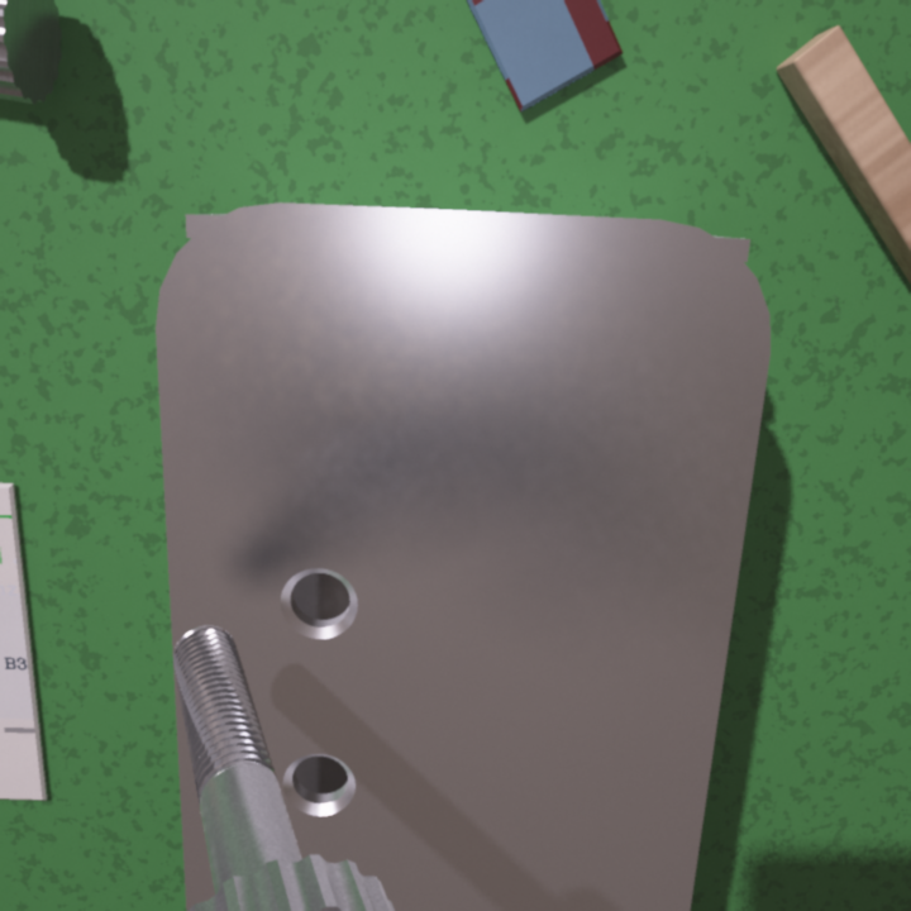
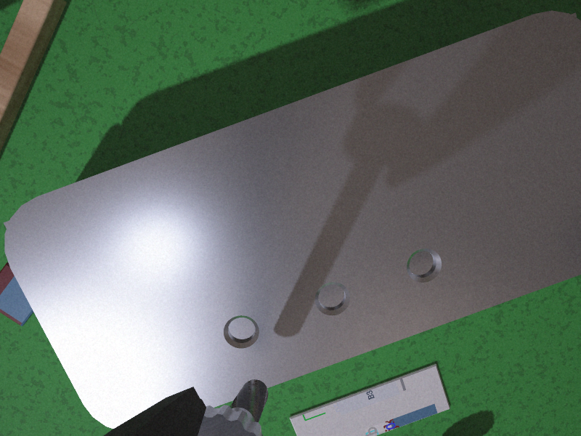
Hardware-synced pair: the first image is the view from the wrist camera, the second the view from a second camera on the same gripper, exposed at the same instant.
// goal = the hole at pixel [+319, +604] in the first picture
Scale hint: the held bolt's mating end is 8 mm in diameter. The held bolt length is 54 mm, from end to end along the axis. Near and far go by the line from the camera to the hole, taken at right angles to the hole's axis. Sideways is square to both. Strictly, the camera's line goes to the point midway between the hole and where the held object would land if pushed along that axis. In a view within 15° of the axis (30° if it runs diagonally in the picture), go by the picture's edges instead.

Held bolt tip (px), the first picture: [204, 651]
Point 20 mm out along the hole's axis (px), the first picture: [295, 675]
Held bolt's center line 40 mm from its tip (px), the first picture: [259, 878]
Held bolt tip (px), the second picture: [254, 393]
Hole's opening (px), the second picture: [241, 332]
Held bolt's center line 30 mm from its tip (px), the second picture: [236, 428]
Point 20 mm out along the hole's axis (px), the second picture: [236, 366]
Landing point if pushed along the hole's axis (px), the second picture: [256, 365]
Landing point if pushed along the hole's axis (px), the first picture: [231, 602]
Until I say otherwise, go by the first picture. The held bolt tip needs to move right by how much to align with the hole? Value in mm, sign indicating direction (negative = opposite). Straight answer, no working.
12
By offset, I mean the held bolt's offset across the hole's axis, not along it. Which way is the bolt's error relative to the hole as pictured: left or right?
Left
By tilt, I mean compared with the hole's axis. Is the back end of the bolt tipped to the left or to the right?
right
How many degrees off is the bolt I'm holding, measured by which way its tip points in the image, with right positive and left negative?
-21°
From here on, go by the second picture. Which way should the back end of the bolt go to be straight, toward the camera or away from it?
Away from the camera, by 21°.
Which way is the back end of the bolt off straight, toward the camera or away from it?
Toward the camera, by 21°.
